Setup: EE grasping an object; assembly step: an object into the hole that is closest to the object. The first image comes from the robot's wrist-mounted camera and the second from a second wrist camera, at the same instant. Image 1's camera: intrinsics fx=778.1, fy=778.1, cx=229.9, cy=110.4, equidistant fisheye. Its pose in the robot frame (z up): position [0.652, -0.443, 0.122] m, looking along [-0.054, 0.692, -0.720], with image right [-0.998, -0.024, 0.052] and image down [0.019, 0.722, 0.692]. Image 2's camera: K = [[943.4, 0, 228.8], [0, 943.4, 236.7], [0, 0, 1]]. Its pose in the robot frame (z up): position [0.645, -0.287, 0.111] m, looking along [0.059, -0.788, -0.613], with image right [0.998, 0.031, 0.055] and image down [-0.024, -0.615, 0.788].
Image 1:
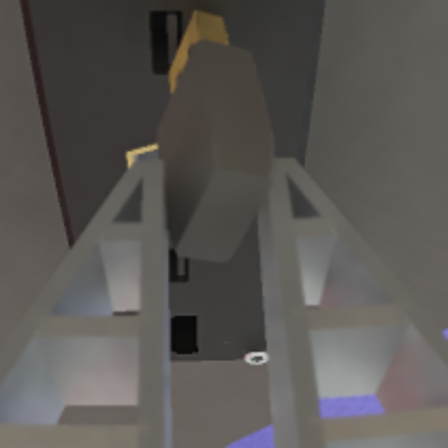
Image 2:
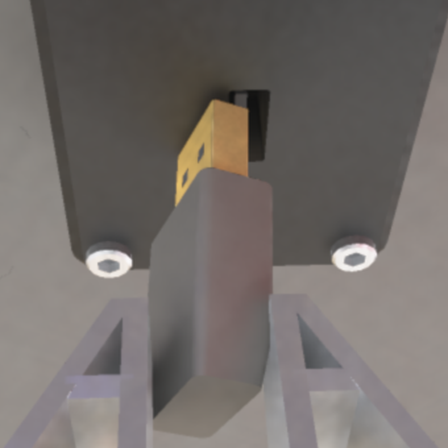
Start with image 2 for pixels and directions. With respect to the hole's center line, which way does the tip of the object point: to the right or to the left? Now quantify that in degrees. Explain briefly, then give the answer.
Tip at [212, 133]
30 mm back along its center line: [204, 357]
If it were straight, that would be at [225, 345]
The difference has a component of 22.4 px to the left
At about 9.74 px/mm, that's 22.4 / 9.74 = 2.3 mm
Its rear end leans asin(2.3 / 30) = 4° that way, so its tip points to the right
Final answer: right, 4 degrees
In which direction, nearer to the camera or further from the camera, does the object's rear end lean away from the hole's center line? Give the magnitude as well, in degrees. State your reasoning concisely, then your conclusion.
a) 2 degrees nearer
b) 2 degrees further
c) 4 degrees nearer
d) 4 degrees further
Tip at [212, 133]
30 mm back along its center line: [204, 357]
If it were straight, that would be at [225, 345]
The difference has a component of 11.4 px further from the camera
At about 5.05 px/mm, that's 11.4 / 5.05 = 2.3 mm
Its rear end leans asin(2.3 / 30) = 4° that way, so its tip points nearer to the camera
Final answer: d
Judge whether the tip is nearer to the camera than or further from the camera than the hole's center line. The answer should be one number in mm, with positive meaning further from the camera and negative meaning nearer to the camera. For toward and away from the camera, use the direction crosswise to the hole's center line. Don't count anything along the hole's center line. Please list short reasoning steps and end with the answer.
Image 2: tip at [212, 133], hole at [247, 127]
Image 1: tip at [195, 45], hole at [166, 43]
Let g be the gap along the axis, d the offset away from image 2's camera, and s the offset to the right in image 2
s ≈ -4.3 mm
In image 2 it looks 0.3 mm out along the axis: 0.72 g + 0.7 d + 0.02 s = 0.3
In image 1 it looks 0.3 mm out along the axis: 0.63 g - 0.77 d + 0.1 s = 0.3
Solving: g = 0.8 mm, d = -0.3 mm
Final answer: -0.3
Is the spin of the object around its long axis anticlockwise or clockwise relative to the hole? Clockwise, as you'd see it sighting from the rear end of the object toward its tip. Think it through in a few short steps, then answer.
Across its tip, its midline runs from [194, 128] to [229, 137]
Matched to the hole, that would run from [193, 132] to [230, 133]
So it's rolled about 21° clockwise
Final answer: clockwise
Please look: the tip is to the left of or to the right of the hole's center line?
left
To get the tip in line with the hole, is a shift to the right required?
yes
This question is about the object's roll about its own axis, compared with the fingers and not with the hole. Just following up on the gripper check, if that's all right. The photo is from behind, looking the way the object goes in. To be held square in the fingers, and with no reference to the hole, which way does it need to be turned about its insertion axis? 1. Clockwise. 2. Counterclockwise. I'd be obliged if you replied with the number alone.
2
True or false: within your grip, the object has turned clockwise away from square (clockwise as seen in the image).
True
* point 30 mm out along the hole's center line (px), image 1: [165, 195]
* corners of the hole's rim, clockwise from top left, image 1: [148, 10], [182, 10], [183, 73], [152, 74]
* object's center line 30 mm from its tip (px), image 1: [217, 184]
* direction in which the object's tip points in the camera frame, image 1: [-0.12, -0.63, 0.77]
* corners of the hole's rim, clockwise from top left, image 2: [228, 90], [270, 89], [264, 161], [225, 162]
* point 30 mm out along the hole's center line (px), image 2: [267, 337]
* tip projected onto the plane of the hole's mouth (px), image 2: [211, 128]
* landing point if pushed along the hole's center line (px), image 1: [195, 42]
